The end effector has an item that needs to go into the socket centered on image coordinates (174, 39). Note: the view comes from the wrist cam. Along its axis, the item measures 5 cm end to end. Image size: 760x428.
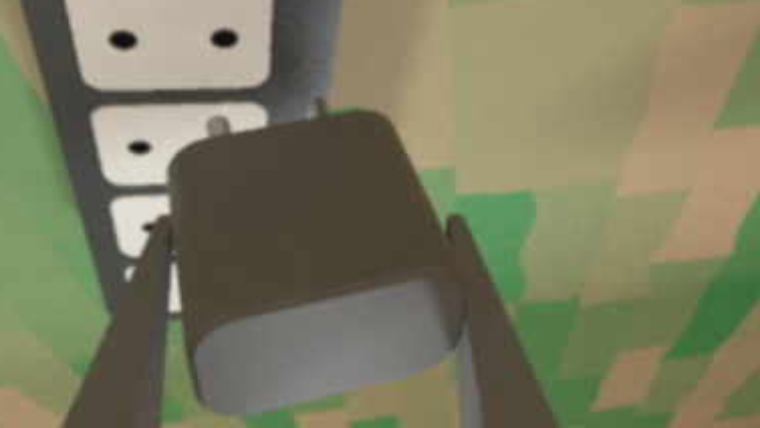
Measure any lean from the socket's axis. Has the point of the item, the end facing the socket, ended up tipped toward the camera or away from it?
Away from it
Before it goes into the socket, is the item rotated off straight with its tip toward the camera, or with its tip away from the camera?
It's rotated with its tip away from the camera.
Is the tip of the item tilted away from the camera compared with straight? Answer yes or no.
yes
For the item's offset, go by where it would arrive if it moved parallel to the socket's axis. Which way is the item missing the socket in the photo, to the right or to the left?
It's missing it to the right.
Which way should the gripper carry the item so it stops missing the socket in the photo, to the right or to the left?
It should carry it to the left.
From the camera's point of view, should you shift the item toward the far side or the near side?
The near side
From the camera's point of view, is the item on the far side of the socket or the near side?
The far side
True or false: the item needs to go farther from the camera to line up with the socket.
False
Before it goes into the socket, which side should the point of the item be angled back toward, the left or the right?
It should be angled back toward the right.
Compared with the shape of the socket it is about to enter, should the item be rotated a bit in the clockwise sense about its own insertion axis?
Yes
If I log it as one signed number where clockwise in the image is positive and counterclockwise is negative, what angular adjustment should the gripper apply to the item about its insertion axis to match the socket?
4°
